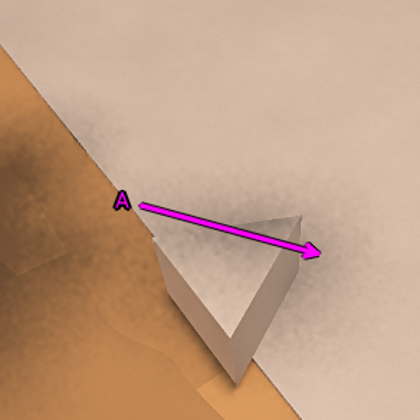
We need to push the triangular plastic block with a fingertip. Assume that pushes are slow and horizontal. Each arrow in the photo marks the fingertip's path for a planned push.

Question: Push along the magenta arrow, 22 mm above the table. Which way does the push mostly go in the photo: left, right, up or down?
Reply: right

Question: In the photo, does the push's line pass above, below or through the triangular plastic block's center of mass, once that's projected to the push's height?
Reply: Above it

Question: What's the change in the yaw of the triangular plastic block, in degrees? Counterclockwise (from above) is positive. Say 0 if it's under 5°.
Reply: -23
